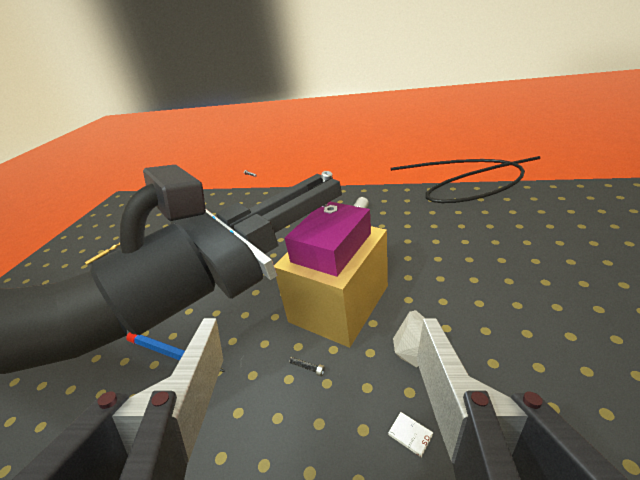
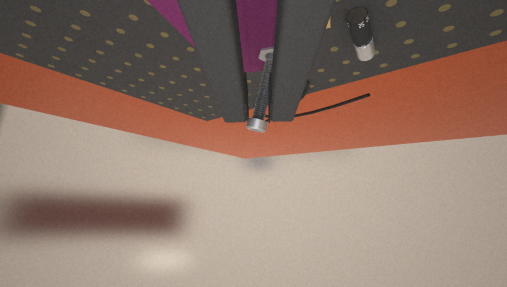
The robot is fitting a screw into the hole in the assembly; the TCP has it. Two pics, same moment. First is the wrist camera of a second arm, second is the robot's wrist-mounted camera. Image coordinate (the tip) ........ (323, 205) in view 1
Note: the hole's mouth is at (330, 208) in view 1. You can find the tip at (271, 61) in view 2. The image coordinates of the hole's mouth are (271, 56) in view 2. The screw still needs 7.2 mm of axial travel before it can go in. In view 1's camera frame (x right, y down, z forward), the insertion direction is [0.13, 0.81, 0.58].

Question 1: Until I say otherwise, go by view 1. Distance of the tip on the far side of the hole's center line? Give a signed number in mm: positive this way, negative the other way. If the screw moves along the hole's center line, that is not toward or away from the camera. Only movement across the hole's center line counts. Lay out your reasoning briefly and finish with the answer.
View 1: tip at (323, 205), hole at (330, 208)
View 2: tip at (271, 61), hole at (271, 56)
Let g be the gap along the axis, d the offset away from view 1's camera, and s the offset to the right in view 1
s ≈ -5.7 mm
In view 1 it looks 4.1 mm out along the axis: 0.86 g + 0.51 d + 0.01 s = 4.1
In view 2 it looks 0.1 mm across the axis (right is positive): 0.81 d - 0.59 s = 0.1
Solving: g = 7.2 mm, d = -4.0 mm
So: -4.0
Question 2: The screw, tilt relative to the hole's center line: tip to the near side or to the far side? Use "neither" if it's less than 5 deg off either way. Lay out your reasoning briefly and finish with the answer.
If it were straight, the screw would be seen about 60° from end-on
It's seen about 57° from end-on
Its rear end leans 60 - 57 = 3° to the near side, so its tip points to the far side
So: neither
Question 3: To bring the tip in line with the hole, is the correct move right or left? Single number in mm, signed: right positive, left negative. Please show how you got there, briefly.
Tip at (323, 205), hole at (330, 208)
Gap along the axis ≈ 7.2 mm
Pushed straight in, it lands at (324, 211)
Its miss has a component of 6.1 px left
Scale that way ≈ 1.07 px/mm
Offset = 6.1 / 1.07 = 5.7 mm
So: 5.7
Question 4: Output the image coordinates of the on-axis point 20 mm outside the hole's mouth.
(328, 189)
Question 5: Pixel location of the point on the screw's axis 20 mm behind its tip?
(325, 186)
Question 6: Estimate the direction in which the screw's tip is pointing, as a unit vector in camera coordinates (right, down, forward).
[-0.08, 0.77, 0.63]
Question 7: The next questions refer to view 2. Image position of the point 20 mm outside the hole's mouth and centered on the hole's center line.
(269, 93)
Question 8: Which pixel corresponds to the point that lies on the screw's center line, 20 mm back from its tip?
(261, 103)
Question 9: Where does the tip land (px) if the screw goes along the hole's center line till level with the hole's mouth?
(272, 48)
